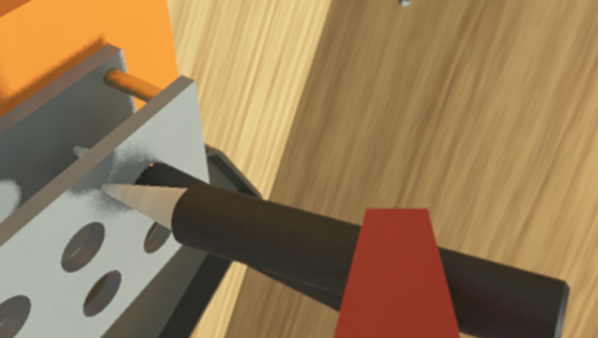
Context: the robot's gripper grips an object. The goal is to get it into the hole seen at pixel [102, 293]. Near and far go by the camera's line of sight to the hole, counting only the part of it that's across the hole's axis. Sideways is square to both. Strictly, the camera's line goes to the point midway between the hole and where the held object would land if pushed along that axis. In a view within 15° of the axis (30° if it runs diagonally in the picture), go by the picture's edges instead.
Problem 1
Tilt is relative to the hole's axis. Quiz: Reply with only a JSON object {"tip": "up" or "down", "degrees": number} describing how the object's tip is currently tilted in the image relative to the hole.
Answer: {"tip": "down", "degrees": 7}
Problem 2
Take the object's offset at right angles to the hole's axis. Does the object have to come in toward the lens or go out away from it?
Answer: out
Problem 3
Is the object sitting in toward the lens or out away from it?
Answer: in
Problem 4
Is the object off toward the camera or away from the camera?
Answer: toward the camera
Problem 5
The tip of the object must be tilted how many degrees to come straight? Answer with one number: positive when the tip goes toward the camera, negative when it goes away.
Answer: +10°
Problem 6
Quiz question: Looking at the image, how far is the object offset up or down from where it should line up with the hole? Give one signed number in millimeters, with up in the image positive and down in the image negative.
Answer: +20.4 mm
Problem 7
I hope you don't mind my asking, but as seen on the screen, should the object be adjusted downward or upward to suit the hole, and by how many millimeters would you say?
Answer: Downward, 20.4 mm
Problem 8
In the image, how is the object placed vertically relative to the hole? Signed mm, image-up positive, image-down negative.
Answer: +20.4 mm
